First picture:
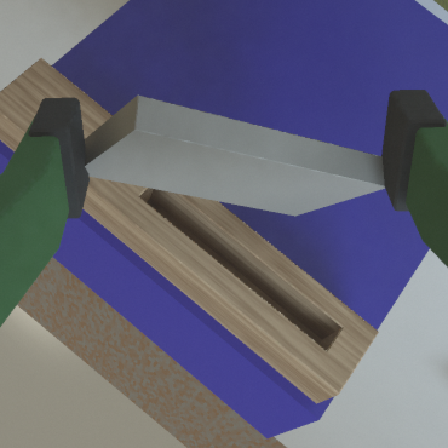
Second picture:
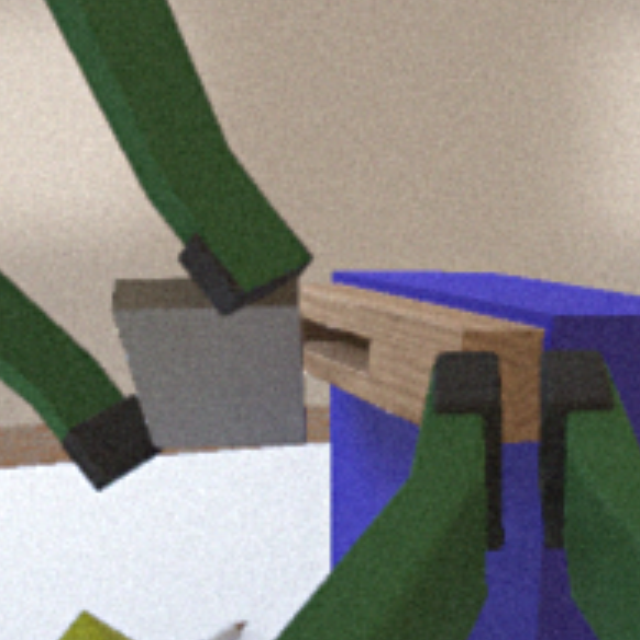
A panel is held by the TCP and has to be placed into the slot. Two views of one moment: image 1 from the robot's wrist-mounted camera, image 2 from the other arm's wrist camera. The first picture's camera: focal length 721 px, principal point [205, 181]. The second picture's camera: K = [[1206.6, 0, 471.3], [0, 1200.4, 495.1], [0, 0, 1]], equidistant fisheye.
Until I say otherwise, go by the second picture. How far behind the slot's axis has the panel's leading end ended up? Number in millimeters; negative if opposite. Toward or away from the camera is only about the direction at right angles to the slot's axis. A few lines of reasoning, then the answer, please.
The second picture: leading end at [303, 368], slot at [324, 341]
The first picture: leading end at [193, 182], slot at [240, 261]
Let g be the gap along the axis, d the offset away from the second picture's camera, and s the offset downward in the second picture
s ≈ 5.8 mm
In the second picture it looks 4.5 mm out along the axis: 0.95 g + 0.31 d = 4.5
In the first picture it looks -20.7 mm across the axis (right is positive): 0.99 d - 0.13 s = -20.7
Solving: g = 11.3 mm, d = -20.1 mm
So: -20.1
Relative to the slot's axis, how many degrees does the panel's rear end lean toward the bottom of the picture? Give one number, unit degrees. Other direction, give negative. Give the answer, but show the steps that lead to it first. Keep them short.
Leading end at [303, 368]
30 mm back along its center line: [160, 371]
If it were straight, that would be at [161, 374]
The difference has a component of 2.7 px toward the top of the picture
At about 4.84 px/mm, that's 2.7 / 4.84 = 0.6 mm
Its rear end leans asin(0.6 / 30) = 1° that way, so its leading end points toward the bottom of the picture
So: -1
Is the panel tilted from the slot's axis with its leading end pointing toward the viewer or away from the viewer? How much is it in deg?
18 degrees toward
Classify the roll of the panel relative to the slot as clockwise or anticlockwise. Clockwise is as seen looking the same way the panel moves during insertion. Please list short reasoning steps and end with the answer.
Across its leading end, its midline runs from [303, 382] to [303, 354]
Matched to the slot, that would run from [303, 384] to [302, 352]
So it's rolled about 38° anticlockwise
So: anticlockwise
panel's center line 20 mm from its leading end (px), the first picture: [234, 163]
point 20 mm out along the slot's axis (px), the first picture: [263, 232]
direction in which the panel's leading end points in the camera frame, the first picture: [-0.47, 0.22, 0.86]
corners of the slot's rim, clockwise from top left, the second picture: [287, 312], [369, 339], [369, 375], [287, 342]
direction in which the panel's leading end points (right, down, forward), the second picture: [0.99, -0.02, 0.11]
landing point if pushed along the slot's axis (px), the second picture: [353, 366]
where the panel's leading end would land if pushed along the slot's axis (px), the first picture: [184, 201]
